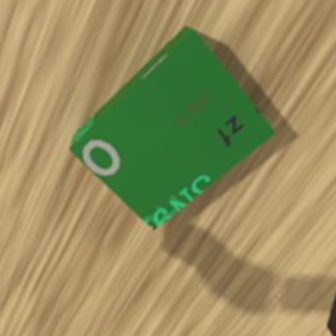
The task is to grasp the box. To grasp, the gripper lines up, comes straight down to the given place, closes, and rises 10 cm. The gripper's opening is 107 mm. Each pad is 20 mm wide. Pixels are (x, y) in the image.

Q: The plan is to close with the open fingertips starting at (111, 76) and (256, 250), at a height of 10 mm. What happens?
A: It's held firmly, and lifts cleanly.
